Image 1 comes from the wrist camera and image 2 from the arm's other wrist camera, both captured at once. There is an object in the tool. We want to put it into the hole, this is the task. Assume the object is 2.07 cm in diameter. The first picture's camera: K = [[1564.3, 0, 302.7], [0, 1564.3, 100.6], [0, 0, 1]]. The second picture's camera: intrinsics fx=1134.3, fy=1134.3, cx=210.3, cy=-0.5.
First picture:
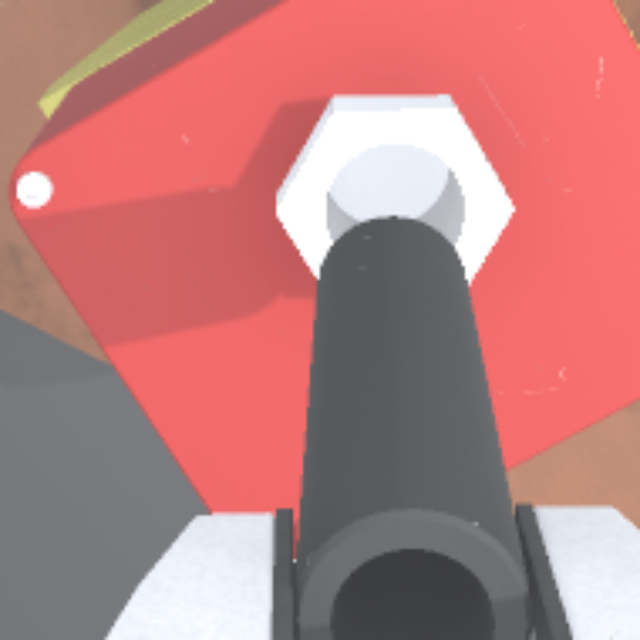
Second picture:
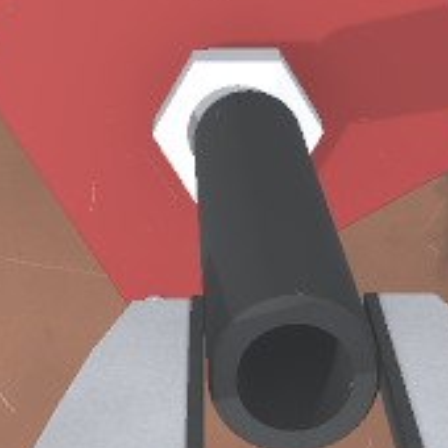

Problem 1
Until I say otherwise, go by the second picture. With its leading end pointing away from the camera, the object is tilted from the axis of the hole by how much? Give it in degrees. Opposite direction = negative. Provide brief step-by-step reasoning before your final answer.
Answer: If it were straight, the object would be seen about 20° from end-on
It's seen about 20° from end-on
Its rear end leans 20 - 20 = 0°
Answer: 0
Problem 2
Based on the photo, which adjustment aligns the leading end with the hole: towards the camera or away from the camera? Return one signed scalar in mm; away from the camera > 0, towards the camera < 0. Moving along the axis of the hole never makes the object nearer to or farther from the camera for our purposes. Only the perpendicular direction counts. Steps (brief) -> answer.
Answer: The second picture: leading end at [248, 142], hole at [237, 133]
The first picture: leading end at [392, 288], hole at [395, 211]
Let g be the gap along the axis, d the offset away from the second picture's camera, and s the offset to the right in the second picture
s ≈ 1.9 mm
In the second picture it looks 1.8 mm out along the axis: 0.33 g + 0.94 d - 0.01 s = 1.8
In the first picture it looks 10.3 mm out along the axis: 0.29 g - 0.95 d - 0.11 s = 10.3
Solving: g = 19.8 mm, d = -5.0 mm
Answer: 5.0
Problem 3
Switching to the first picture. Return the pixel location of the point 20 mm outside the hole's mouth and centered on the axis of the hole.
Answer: [403, 252]
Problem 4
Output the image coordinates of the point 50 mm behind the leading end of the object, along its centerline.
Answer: [401, 449]
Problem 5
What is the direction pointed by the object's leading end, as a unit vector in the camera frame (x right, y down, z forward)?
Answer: [0.03, -0.23, 0.97]
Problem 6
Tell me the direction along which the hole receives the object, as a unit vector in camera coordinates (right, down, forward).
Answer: [0.00, -0.22, 0.98]
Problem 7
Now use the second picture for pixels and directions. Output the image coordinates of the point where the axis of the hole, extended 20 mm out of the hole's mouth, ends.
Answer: [240, 168]
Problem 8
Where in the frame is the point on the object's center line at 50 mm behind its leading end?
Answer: [270, 255]
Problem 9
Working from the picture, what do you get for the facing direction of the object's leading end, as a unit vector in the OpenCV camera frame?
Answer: [-0.03, -0.21, 0.98]
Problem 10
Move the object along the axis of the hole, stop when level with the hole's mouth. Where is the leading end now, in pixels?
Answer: [245, 109]
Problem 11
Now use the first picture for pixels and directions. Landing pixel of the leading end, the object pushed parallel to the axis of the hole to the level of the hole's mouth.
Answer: [384, 244]
